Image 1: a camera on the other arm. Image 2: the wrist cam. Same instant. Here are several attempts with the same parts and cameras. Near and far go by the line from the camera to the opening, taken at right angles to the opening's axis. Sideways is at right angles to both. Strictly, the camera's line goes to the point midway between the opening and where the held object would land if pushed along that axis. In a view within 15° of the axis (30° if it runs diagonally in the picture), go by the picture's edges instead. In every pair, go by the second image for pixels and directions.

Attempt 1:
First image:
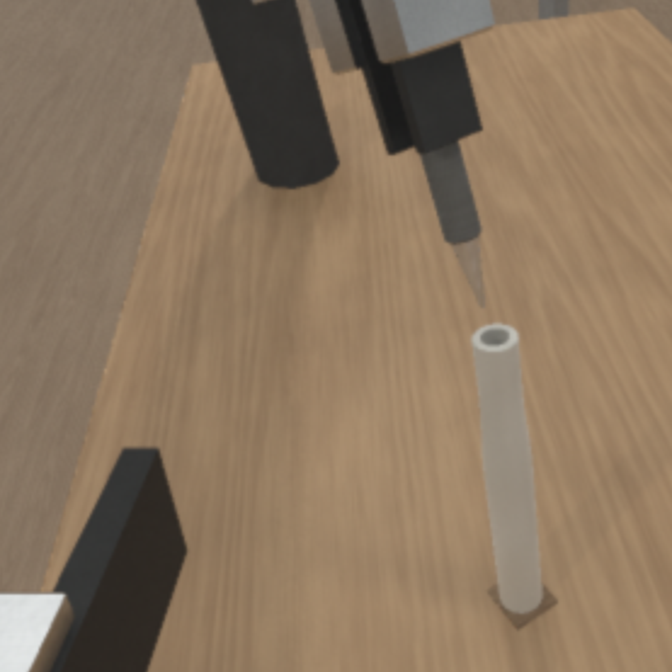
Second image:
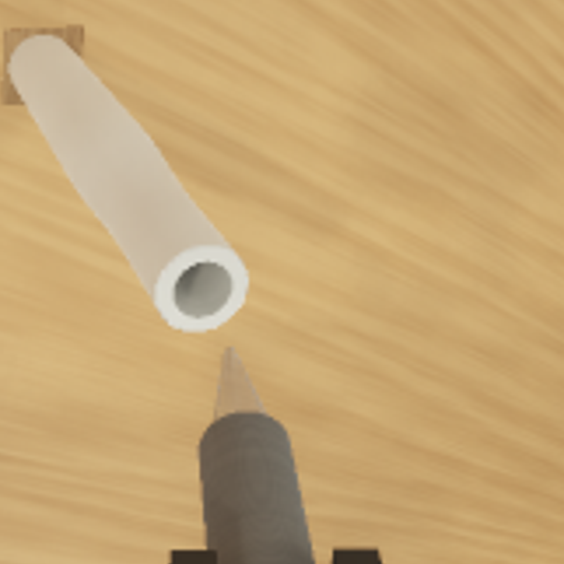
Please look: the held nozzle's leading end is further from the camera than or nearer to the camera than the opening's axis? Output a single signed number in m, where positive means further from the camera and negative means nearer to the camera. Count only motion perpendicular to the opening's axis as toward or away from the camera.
0.003
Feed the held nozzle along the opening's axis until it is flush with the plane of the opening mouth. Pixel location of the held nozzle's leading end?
(201, 309)

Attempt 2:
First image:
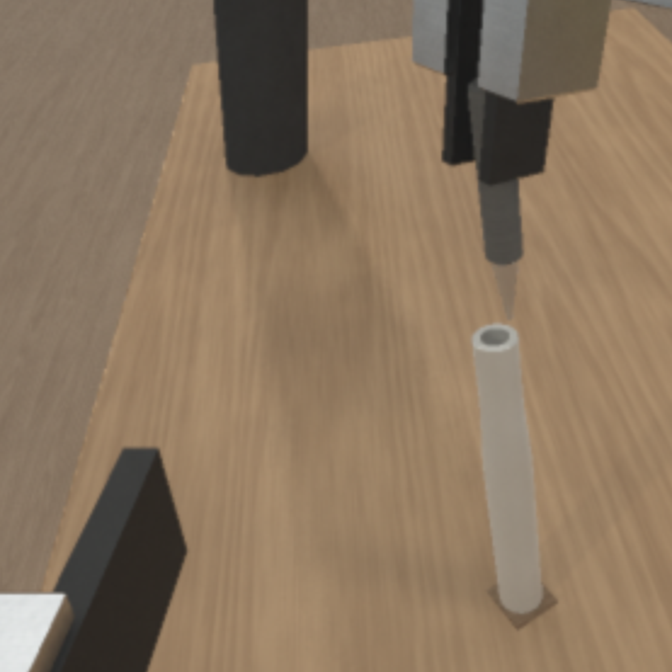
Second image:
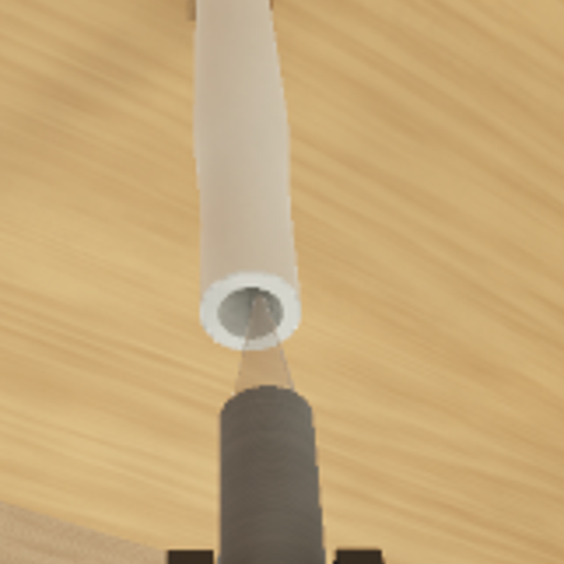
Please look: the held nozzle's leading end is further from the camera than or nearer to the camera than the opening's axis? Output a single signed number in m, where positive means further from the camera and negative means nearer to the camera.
-0.006
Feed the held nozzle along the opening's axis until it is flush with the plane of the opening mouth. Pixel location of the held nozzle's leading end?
(258, 281)

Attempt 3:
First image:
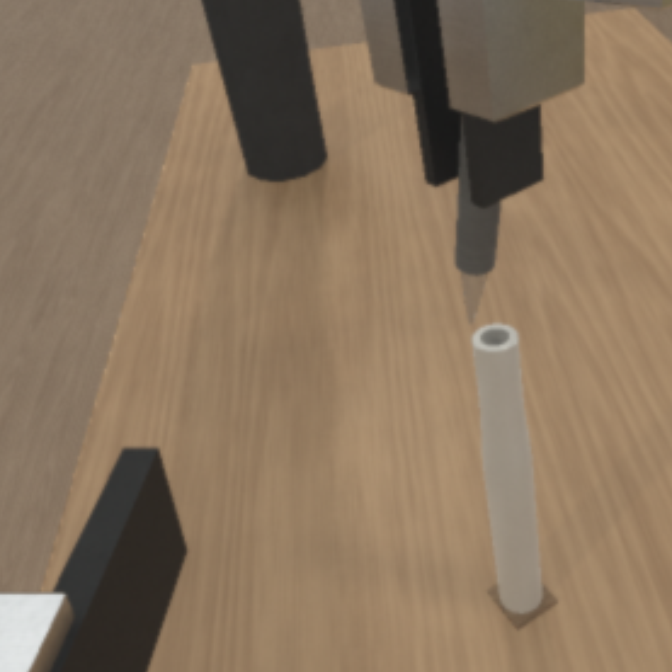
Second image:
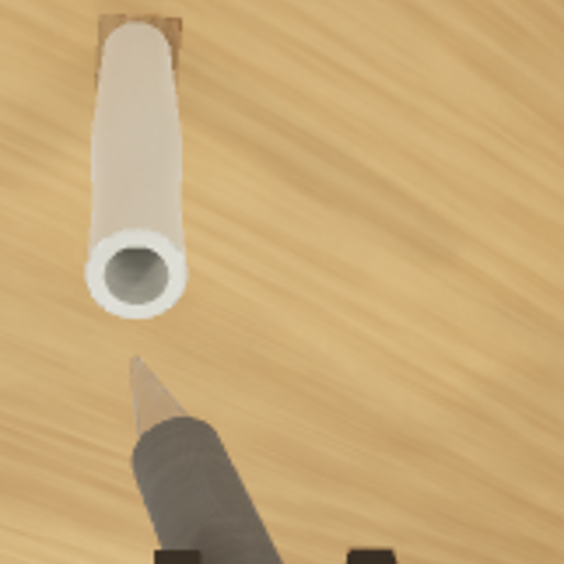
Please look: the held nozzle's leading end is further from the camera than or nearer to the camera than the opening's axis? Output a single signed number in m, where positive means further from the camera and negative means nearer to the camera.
0.009
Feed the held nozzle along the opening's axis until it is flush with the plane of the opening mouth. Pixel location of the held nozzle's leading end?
(134, 326)

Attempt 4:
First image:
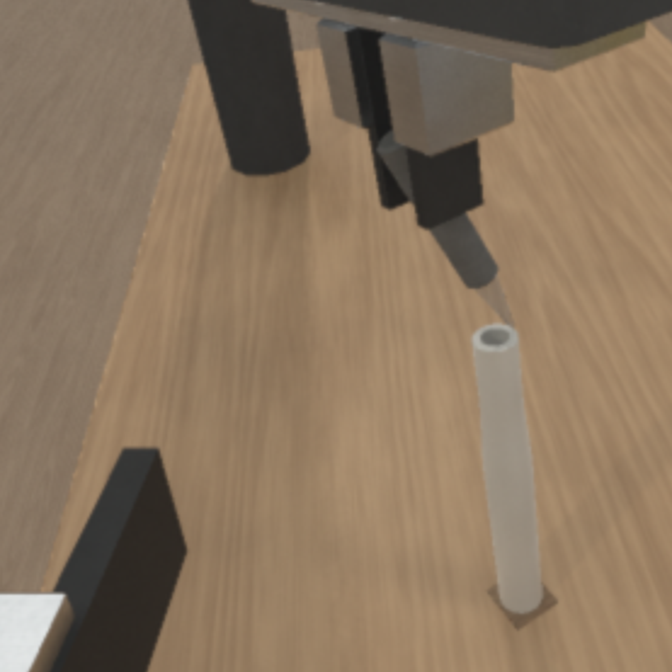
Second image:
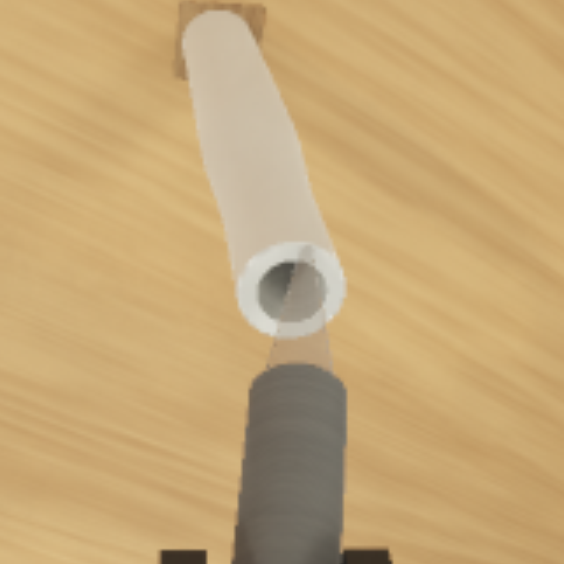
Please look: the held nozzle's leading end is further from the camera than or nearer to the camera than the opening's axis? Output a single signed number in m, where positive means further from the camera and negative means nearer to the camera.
-0.006
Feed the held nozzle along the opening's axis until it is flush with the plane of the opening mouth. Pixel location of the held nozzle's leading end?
(305, 247)

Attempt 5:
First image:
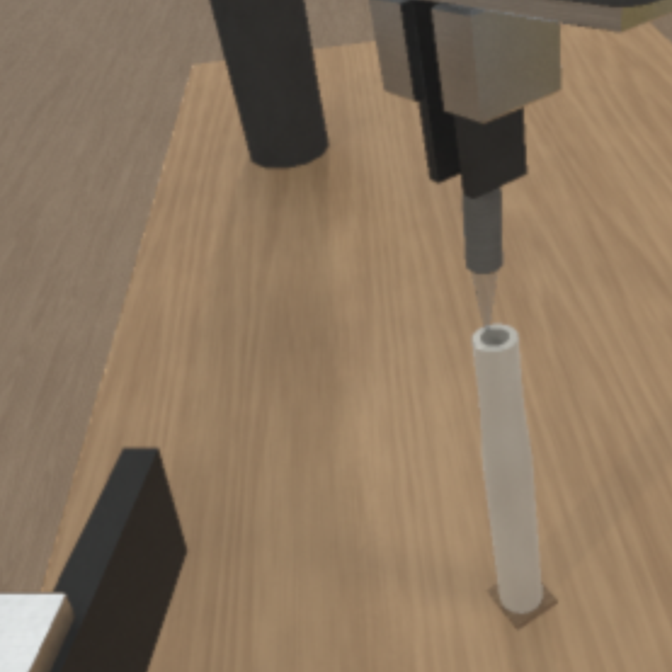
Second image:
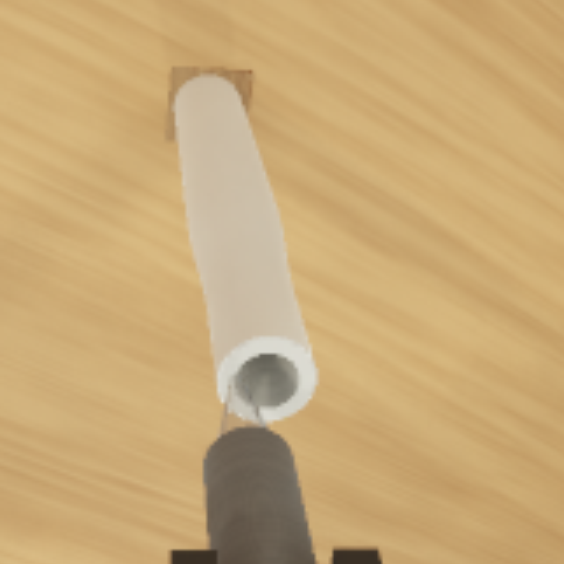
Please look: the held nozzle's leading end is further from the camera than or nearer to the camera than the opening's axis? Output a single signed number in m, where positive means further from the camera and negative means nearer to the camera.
-0.002
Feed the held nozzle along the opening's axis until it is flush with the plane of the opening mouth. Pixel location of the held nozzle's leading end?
(235, 378)
